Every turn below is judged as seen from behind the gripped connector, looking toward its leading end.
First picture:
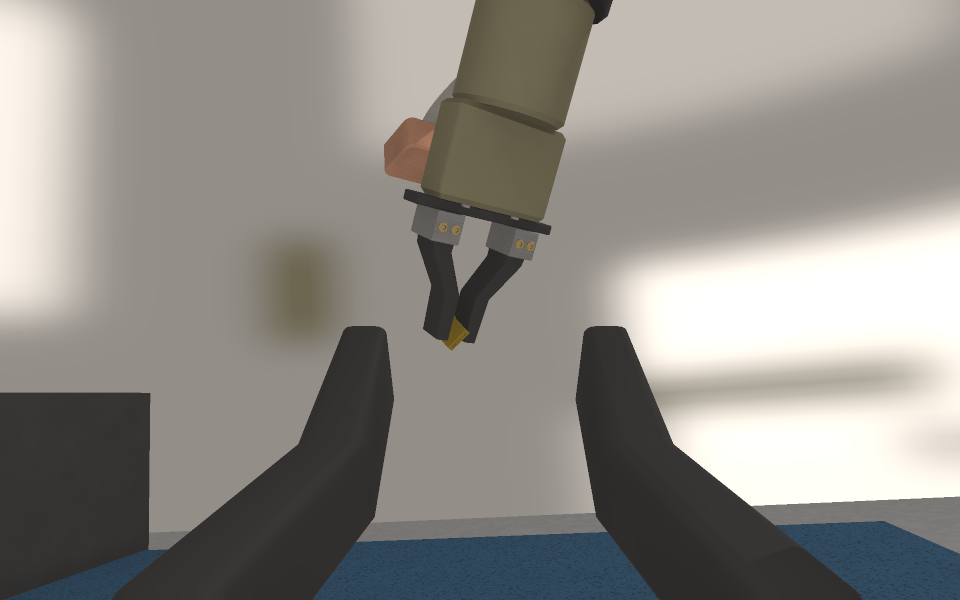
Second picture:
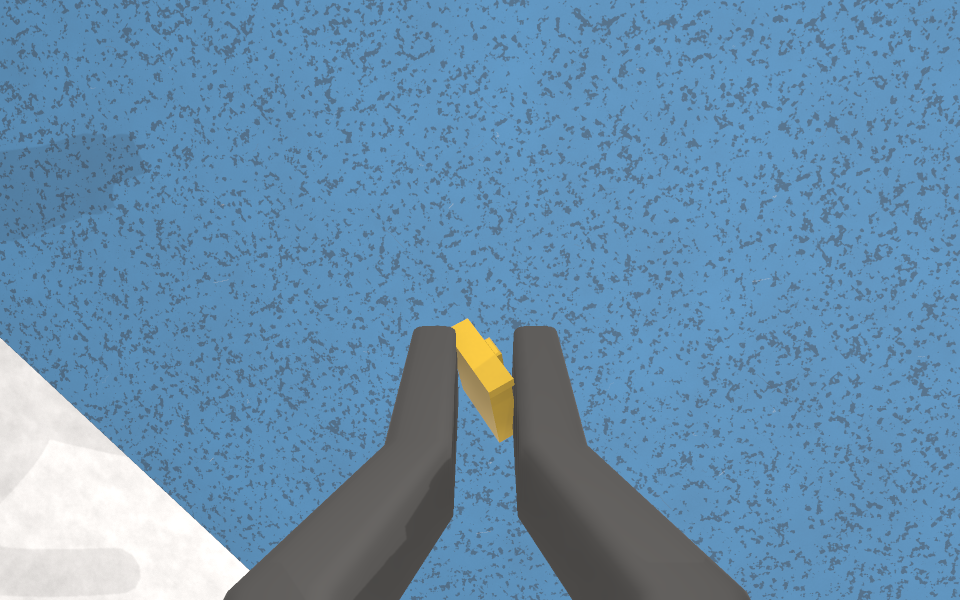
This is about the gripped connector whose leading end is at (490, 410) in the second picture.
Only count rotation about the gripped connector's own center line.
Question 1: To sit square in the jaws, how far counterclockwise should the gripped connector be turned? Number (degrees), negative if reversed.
-29.9
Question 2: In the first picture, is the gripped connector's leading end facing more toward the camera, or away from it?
toward
